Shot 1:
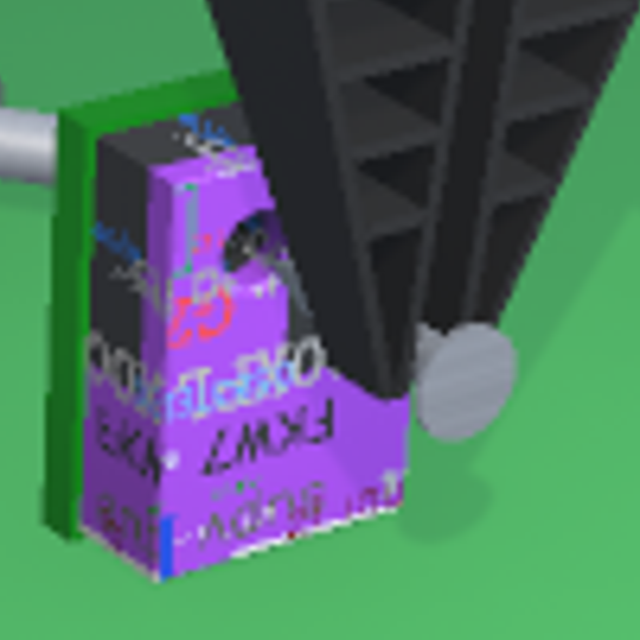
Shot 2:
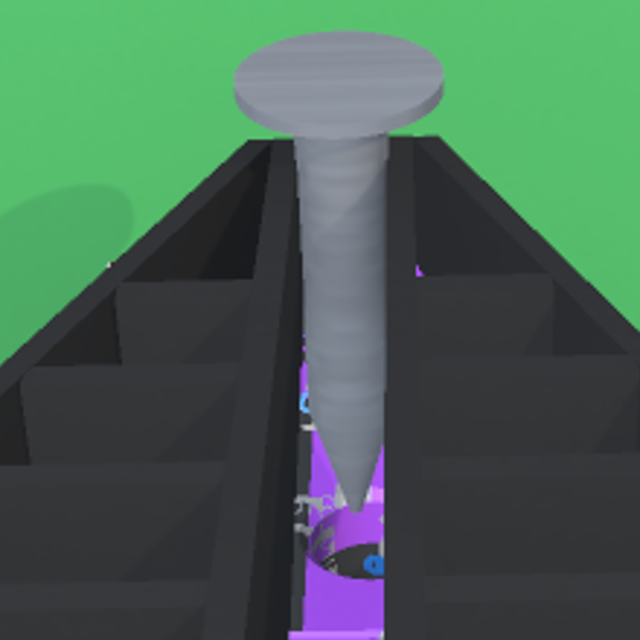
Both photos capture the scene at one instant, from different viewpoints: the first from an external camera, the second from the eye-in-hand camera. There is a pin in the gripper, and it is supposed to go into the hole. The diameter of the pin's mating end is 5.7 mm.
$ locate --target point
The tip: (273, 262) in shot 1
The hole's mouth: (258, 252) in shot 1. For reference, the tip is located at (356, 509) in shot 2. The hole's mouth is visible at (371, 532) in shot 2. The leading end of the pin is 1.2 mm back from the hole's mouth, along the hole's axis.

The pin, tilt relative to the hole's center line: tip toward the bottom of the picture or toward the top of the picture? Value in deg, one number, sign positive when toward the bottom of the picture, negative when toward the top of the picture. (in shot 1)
0.0
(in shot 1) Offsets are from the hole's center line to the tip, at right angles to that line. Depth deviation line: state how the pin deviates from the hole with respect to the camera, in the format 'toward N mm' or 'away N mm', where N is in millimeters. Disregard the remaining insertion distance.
away 1.4 mm
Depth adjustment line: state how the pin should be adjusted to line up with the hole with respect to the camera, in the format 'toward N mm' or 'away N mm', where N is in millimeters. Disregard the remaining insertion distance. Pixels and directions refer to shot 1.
toward 1.4 mm
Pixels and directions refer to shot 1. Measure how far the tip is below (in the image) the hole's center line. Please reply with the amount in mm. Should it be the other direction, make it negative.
0.1
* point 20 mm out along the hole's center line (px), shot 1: (376, 325)
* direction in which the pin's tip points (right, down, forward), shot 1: [-0.63, -0.44, 0.64]
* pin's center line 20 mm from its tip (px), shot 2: (345, 255)
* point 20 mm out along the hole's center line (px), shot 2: (362, 280)
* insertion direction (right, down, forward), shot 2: [0.02, 0.85, 0.52]
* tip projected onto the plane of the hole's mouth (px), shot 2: (356, 524)
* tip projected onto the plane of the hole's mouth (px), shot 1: (265, 258)
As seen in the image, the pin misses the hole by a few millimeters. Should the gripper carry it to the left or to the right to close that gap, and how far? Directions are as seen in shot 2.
To the right, 1.0 mm
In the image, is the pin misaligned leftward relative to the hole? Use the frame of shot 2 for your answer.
Yes
